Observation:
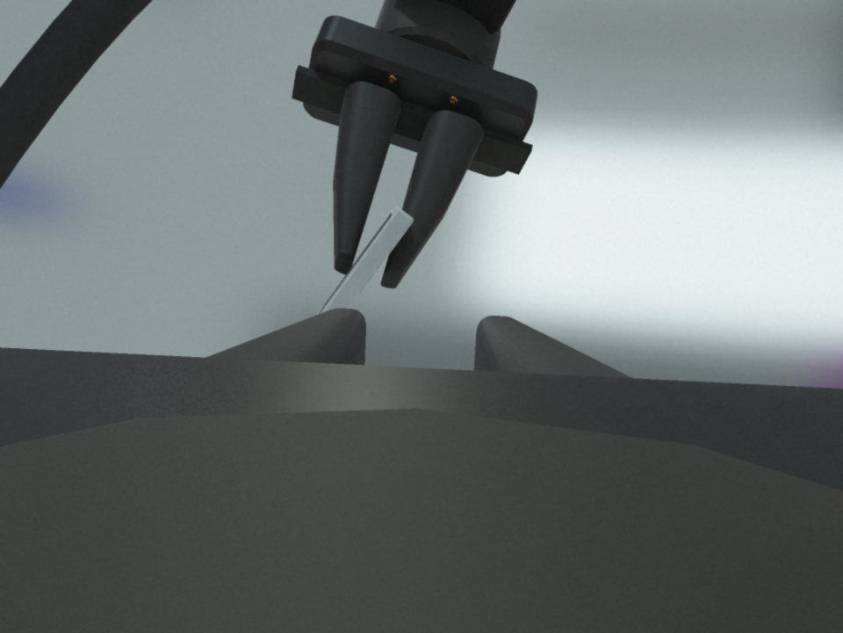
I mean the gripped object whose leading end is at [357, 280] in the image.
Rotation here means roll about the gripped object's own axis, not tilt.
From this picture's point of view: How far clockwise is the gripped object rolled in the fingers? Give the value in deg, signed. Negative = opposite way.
18.6
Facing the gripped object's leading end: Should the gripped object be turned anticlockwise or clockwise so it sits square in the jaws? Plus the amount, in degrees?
18.6° anticlockwise
